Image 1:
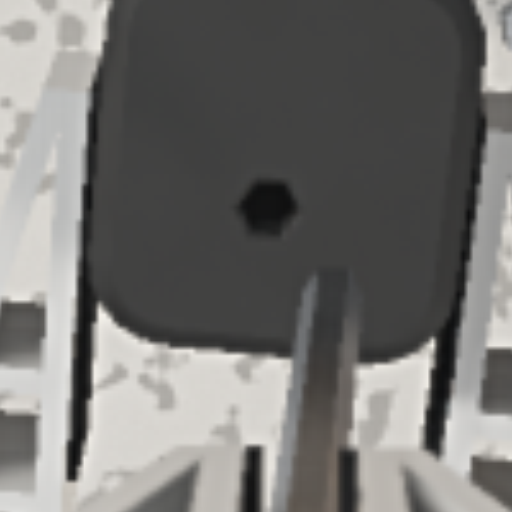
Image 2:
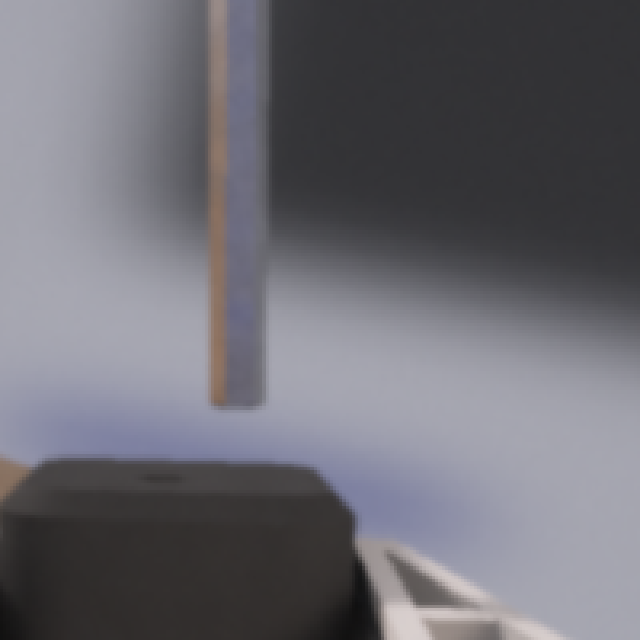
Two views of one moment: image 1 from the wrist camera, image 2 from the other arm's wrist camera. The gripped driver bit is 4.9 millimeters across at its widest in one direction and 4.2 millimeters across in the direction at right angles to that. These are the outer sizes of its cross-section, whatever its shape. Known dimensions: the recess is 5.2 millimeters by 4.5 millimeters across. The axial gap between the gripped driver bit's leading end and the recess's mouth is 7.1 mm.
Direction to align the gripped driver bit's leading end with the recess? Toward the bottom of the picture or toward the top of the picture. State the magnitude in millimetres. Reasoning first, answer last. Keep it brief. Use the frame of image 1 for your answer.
Tip at [333, 292], recess at [268, 209]
Gap along the axis ≈ 7.1 mm
Pushed straight in, it lands at [332, 272]
Its miss has a component of 63.1 px toward the bottom of the picture
Scale that way ≈ 11.65 px/mm
Offset = 63.1 / 11.65 = 5.4 mm
Answer: 5.4 mm up
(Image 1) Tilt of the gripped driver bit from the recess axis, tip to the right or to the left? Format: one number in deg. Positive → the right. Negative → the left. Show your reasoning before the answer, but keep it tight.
Tip at [333, 292]
30 mm back along its center line: [318, 413]
If it were straight, that would be at [335, 390]
The difference has a component of 16.1 px to the left
At about 14.08 px/mm, that's 16.1 / 14.08 = 1.1 mm
Its tail end leans asin(1.1 / 30) = 2° that way, so its tip points to the right
Answer: +2
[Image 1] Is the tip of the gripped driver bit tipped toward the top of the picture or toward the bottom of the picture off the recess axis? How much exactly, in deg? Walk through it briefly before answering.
Tip at [333, 292]
30 mm back along its center line: [318, 413]
If it were straight, that would be at [335, 390]
The difference has a component of 23.5 px toward the bottom of the picture
At about 13.54 px/mm, that's 23.5 / 13.54 = 1.7 mm
Its tail end leans asin(1.7 / 30) = 3° that way, so its tip points toward the top of the picture
Answer: 3 degrees up
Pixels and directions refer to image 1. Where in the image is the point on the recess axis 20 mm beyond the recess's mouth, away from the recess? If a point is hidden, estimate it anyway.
[264, 261]
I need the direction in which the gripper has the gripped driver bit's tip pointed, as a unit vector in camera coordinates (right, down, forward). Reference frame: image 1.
[0.09, -0.37, 0.92]
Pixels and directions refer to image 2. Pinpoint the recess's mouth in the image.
[168, 478]
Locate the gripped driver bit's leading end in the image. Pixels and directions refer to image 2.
[237, 406]
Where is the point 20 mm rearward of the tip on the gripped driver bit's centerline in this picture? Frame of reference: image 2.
[238, 171]
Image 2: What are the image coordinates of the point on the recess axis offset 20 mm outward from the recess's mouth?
[175, 256]
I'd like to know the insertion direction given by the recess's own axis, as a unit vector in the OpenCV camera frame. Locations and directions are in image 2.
[-0.03, 0.99, 0.17]
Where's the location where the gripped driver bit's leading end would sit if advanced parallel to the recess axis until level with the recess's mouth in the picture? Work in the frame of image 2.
[234, 486]
